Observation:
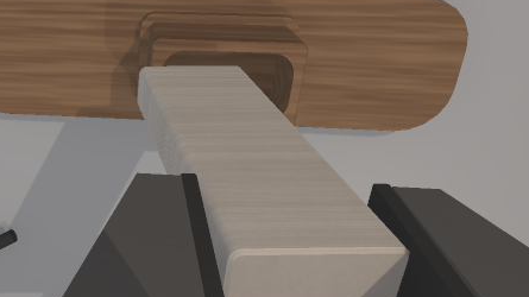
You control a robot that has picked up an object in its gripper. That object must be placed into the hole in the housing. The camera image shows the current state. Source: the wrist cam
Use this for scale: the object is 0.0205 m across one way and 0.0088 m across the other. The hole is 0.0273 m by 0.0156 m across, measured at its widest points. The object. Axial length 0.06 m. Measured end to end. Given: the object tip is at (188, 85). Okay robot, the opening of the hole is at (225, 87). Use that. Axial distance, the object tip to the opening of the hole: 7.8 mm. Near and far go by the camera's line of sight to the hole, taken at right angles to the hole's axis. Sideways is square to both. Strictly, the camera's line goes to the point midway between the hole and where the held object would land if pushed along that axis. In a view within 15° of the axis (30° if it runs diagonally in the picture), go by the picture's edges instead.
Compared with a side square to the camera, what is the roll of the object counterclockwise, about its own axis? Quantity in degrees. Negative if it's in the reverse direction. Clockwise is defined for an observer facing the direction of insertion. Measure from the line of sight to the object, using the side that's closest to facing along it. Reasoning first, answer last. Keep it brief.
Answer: Across its tip, its midline runs from (140, 86) to (236, 85)
Square to the camera, that would run from (147, 111) to (231, 59)
So it's rolled about 35° clockwise
=> -35
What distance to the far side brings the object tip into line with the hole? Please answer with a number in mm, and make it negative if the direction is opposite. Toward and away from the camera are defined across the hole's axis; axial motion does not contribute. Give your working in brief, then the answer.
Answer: Tip at (188, 85), hole at (225, 87)
Gap along the axis ≈ 7.8 mm
Pushed straight in, it lands at (184, 73)
Its miss has a component of 27.7 px to the near side
Scale that way ≈ 4.39 px/mm
Offset = 27.7 / 4.39 = 6.3 mm
=> 6.3
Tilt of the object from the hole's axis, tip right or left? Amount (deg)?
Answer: Left, 6 degrees
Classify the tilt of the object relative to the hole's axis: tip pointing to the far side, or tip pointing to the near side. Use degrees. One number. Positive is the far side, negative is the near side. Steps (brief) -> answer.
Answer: If it were straight, the object would be seen about 21° from end-on
It's seen about 26° from end-on
Its rear end leans 26 - 21 = 5° to the far side, so its tip points to the near side
=> -5
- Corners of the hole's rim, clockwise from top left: (163, 49), (297, 54), (285, 123), (157, 117)
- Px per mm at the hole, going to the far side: 4.4
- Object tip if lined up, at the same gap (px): (231, 100)
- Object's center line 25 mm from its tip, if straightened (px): (205, 136)
